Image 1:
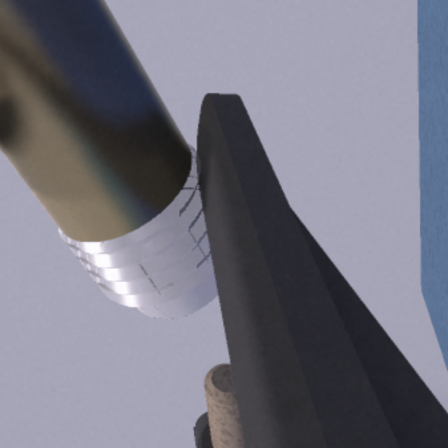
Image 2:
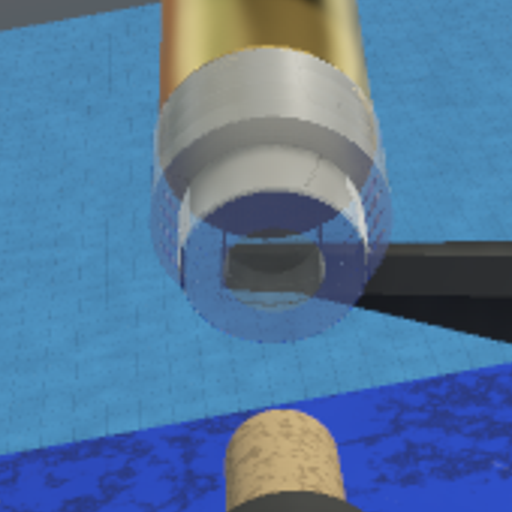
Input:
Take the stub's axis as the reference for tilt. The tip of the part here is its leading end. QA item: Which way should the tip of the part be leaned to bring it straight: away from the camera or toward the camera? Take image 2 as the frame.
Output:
The tip should be leaned 19° toward the camera.
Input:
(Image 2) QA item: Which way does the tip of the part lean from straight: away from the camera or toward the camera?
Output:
The tip leans 19° away from the camera.
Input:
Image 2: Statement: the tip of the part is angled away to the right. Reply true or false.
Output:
false
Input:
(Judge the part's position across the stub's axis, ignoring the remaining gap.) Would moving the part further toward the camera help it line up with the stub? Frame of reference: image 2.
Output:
No
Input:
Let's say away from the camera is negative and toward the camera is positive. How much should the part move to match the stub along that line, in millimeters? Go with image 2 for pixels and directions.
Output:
-6.3 mm
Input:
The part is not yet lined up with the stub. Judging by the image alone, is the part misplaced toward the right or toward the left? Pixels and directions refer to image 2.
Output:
Toward the right
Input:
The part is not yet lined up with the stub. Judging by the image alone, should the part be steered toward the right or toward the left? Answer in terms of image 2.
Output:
Toward the left
